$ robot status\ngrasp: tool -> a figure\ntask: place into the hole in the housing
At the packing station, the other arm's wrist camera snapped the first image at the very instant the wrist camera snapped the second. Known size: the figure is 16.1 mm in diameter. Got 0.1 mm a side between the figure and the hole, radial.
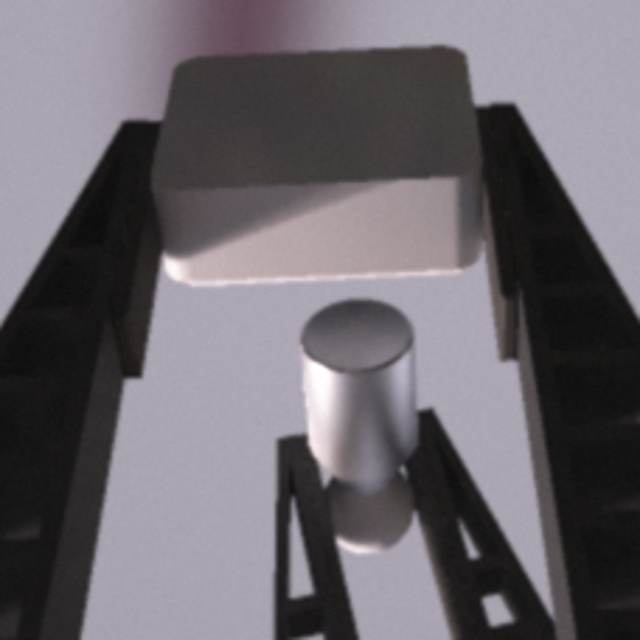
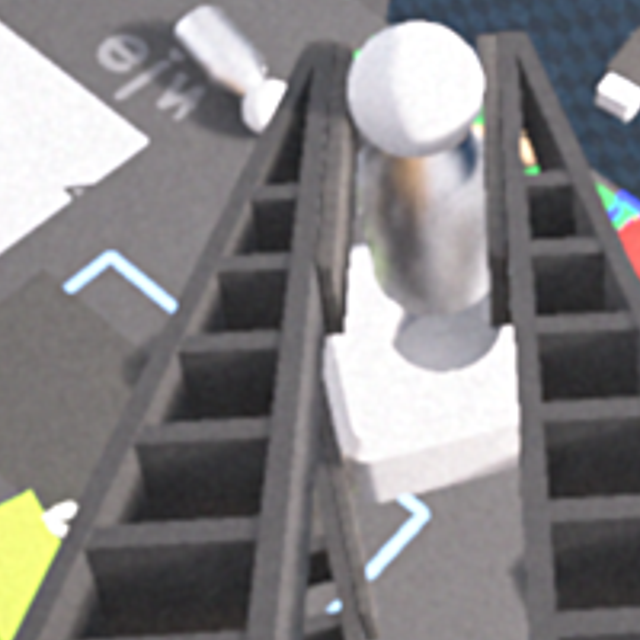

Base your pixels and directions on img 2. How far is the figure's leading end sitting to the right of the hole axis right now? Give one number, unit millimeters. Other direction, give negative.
-0.3
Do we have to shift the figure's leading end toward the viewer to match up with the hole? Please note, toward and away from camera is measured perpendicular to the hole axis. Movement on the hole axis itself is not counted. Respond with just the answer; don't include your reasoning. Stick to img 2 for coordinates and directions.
No
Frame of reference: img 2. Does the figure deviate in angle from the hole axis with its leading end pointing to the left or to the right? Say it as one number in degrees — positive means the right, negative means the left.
0
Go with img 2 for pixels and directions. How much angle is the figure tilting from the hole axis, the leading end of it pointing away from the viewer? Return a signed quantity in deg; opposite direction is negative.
0
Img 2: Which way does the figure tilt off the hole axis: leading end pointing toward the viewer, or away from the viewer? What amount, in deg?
0°
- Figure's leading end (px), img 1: (357, 332)
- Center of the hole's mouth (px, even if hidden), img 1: (345, 213)
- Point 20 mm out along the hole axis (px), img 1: (353, 328)
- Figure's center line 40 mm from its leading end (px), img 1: (369, 527)
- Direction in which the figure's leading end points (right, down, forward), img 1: [-0.03, -0.82, -0.57]
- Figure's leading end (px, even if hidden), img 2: (435, 262)
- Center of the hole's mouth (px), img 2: (444, 320)
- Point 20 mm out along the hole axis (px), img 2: (435, 242)
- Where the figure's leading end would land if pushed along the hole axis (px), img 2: (443, 335)
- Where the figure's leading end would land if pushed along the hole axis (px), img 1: (349, 223)
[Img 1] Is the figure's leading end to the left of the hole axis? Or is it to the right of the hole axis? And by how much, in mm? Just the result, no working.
Right, 0.5 mm
